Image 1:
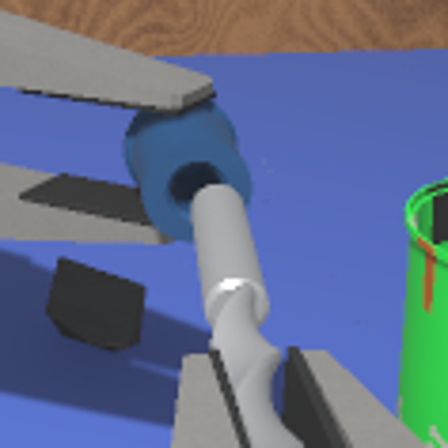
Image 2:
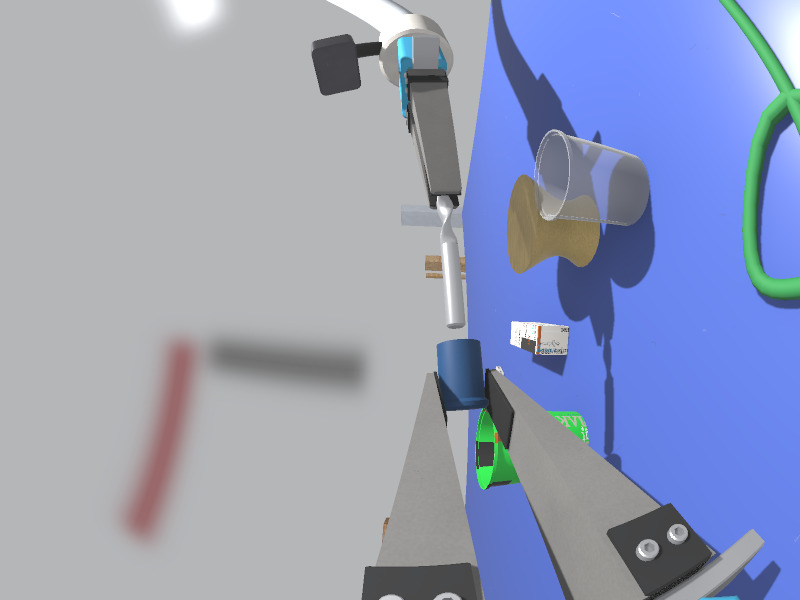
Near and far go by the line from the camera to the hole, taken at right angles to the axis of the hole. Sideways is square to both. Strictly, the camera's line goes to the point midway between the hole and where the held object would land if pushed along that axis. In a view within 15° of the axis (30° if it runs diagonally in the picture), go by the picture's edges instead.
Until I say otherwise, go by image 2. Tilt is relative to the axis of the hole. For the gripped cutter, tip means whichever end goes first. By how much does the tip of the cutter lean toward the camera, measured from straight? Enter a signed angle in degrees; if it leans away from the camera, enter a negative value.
-4.0°
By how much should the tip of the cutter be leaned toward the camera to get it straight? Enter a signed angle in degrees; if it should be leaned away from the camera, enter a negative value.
4.0°
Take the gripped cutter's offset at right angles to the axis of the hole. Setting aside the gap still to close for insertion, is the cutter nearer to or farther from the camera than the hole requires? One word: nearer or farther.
farther
